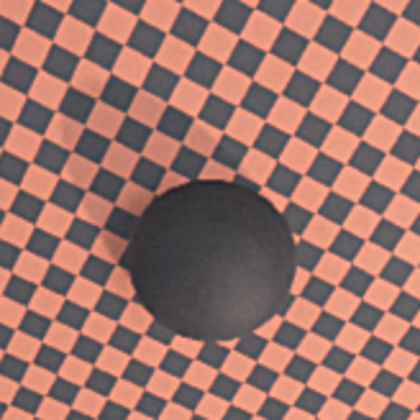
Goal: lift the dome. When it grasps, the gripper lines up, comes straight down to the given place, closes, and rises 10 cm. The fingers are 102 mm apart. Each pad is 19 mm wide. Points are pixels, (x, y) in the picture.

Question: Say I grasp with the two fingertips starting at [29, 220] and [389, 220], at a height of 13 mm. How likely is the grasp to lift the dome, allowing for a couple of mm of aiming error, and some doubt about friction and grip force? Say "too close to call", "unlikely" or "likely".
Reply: unlikely
